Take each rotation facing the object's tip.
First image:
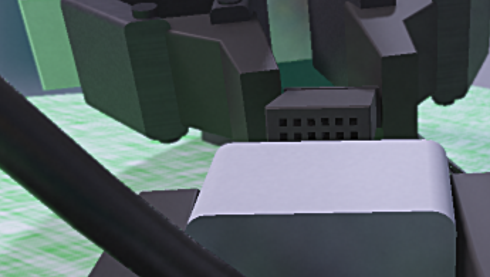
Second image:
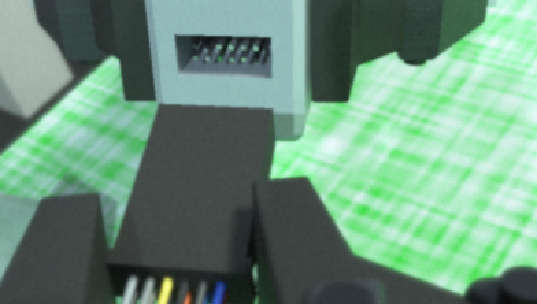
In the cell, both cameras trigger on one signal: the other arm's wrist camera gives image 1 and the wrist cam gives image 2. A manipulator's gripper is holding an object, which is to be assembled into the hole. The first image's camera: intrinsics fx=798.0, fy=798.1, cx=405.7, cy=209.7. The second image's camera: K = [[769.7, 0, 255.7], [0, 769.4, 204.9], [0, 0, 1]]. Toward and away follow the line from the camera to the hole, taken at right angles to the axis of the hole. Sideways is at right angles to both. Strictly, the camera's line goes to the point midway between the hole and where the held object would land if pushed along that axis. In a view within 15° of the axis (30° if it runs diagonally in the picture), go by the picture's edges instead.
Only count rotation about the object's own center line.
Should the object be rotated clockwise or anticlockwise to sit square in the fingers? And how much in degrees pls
anticlockwise, 5 degrees
